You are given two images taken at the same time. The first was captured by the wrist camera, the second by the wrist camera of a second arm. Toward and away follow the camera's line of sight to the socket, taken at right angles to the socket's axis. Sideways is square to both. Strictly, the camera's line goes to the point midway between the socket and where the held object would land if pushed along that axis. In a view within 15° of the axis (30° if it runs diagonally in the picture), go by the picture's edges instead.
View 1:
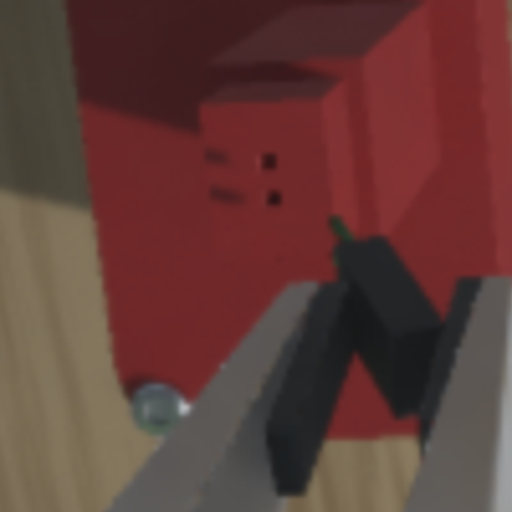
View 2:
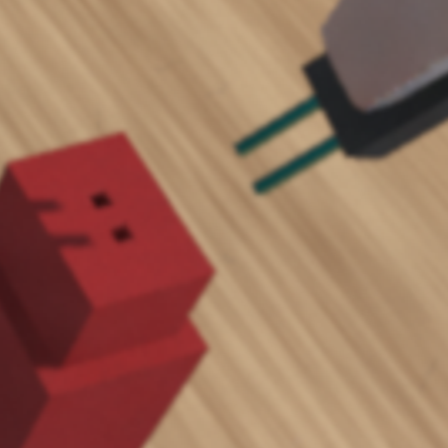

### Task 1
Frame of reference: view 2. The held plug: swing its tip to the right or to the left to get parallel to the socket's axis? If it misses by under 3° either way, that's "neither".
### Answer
Right
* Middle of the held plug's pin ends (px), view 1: (335, 238)
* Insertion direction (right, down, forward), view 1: [0.02, -0.23, 0.97]
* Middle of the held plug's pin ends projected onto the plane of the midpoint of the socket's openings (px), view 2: (212, 228)
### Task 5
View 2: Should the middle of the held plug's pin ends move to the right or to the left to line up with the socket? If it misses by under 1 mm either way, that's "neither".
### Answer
Left
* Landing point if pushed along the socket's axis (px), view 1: (354, 214)
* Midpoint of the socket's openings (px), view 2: (109, 215)
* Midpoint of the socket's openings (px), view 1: (269, 180)
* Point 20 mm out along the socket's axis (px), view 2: (191, 61)
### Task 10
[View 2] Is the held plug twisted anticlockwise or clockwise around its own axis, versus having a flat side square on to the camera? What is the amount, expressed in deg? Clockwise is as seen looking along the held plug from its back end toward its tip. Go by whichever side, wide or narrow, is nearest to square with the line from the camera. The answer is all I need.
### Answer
Clockwise, 19°
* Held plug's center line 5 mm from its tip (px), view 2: (298, 139)
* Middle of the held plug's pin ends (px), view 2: (247, 170)
